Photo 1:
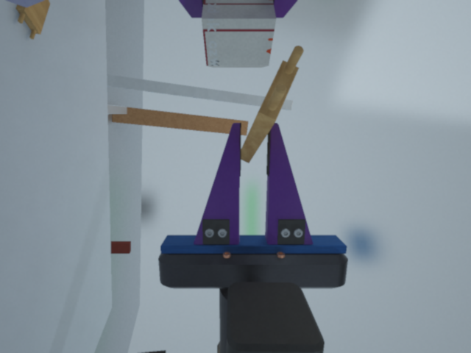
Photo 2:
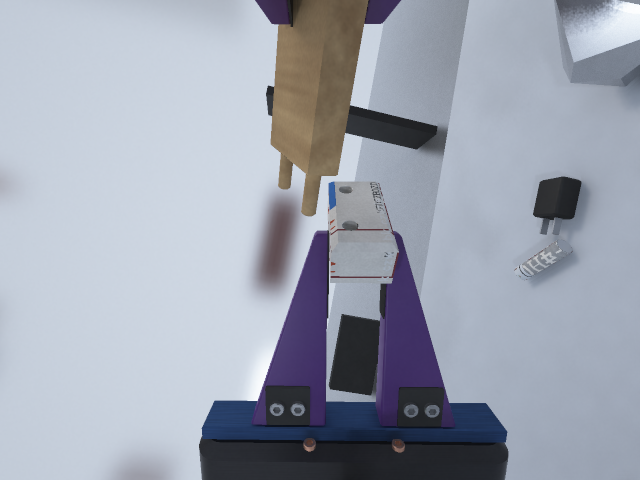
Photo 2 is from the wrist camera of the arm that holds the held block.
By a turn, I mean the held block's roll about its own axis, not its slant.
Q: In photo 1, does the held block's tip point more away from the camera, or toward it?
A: toward
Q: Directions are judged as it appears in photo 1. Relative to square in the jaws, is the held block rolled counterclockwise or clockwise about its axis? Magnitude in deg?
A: 24° clockwise
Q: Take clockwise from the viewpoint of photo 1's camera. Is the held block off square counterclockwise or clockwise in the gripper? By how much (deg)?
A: 24° clockwise
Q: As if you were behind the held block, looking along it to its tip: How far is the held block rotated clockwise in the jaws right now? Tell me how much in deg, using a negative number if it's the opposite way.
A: -24
